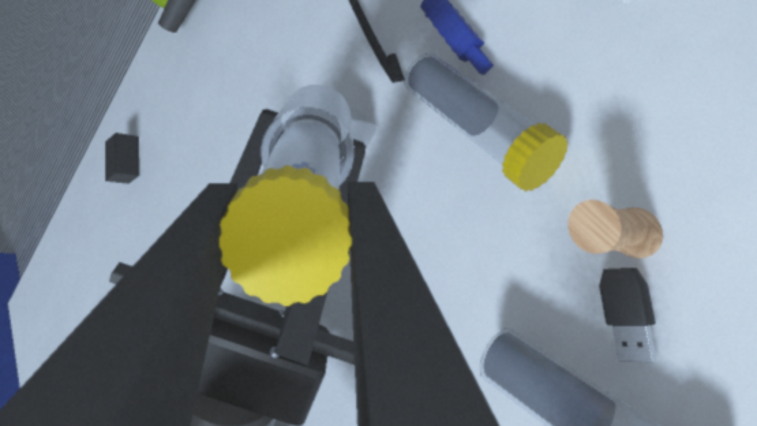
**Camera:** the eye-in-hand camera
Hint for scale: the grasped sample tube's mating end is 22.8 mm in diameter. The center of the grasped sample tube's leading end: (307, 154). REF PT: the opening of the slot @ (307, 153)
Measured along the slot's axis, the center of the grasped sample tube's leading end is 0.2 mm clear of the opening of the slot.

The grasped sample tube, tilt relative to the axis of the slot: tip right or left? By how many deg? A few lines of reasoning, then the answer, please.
Tip at (307, 154)
50 mm back along its center line: (296, 197)
If it were straight, that would be at (296, 197)
The difference has a component of 0.1 px right
At about 3.75 px/mm, that's 0.1 / 3.75 = 0.0 mm
Its rear end leans asin(0.0 / 50) = 0° that way
Answer: 0°
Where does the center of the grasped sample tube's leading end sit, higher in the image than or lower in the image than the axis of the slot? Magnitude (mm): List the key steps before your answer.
Tip at (307, 154), slot at (307, 153)
Gap along the axis ≈ 0.2 mm
Pushed straight in, it lands at (307, 154)
Its miss has a component of 0.7 px down in the image
Scale that way ≈ 2.79 px/mm
Offset = 0.7 / 2.79 = 0.3 mm
Answer: 0.3 mm lower
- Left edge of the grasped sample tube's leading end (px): (278, 154)
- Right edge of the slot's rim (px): (340, 153)
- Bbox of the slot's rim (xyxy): [274, 120, 340, 185]
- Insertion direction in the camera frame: [0.01, -0.10, 0.99]
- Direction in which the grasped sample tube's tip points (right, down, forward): [0.01, -0.10, 0.99]
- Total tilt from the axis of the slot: 0°
